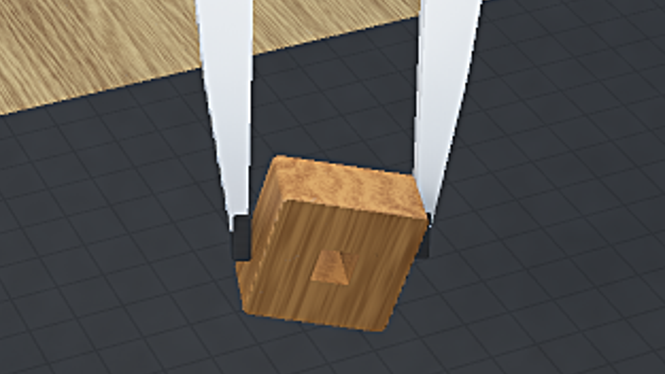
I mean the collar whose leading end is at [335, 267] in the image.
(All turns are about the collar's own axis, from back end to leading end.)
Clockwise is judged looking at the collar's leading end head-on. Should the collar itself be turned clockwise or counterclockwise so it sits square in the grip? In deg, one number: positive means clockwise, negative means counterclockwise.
-11
